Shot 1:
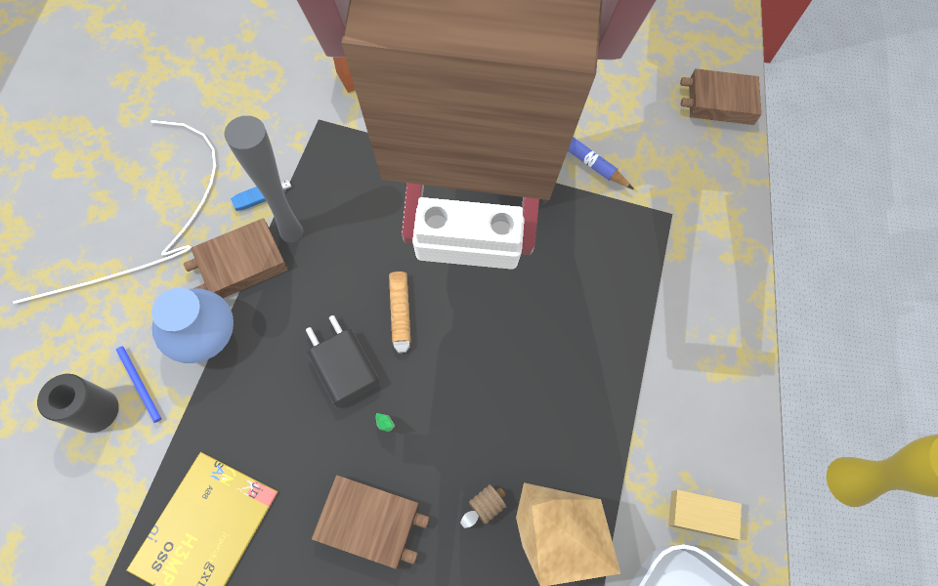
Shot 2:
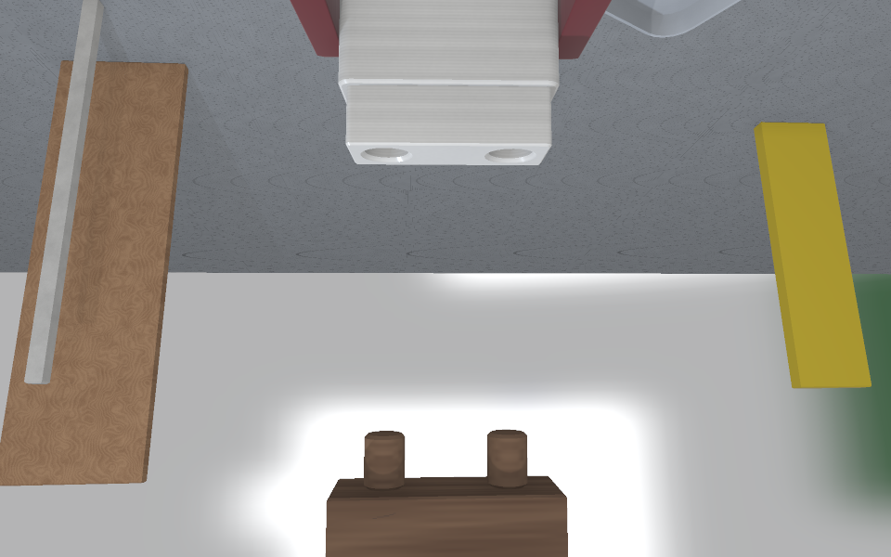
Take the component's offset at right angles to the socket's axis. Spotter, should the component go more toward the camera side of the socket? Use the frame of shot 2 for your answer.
Yes

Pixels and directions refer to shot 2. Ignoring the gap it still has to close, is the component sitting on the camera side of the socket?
No
